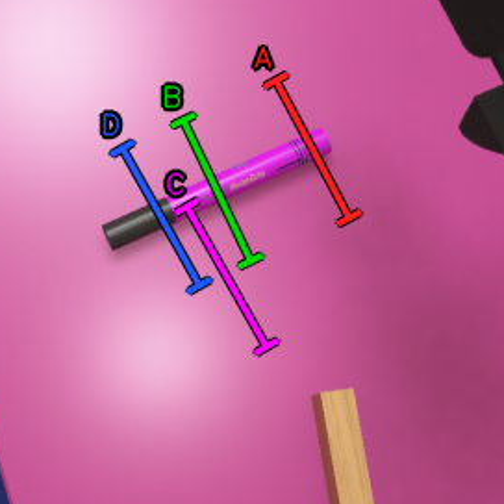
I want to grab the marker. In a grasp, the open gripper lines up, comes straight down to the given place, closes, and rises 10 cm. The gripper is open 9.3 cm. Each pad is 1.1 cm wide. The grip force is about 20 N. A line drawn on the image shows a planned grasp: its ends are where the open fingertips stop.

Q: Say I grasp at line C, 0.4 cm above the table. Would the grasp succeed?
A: No.
